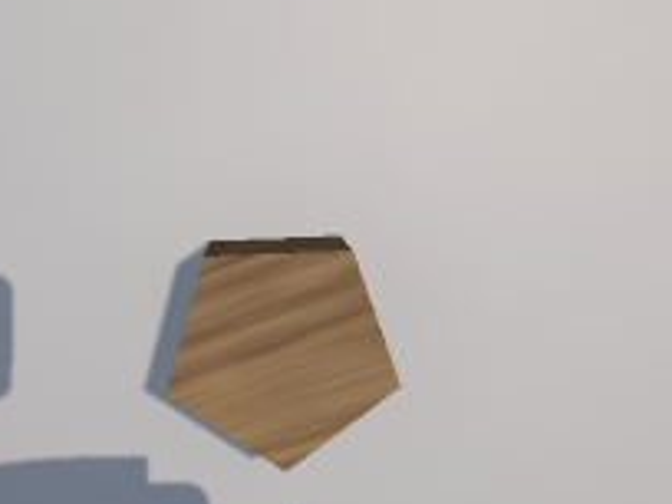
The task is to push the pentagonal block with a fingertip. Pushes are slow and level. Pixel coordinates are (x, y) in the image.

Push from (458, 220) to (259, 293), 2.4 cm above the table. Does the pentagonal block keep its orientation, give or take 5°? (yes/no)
no
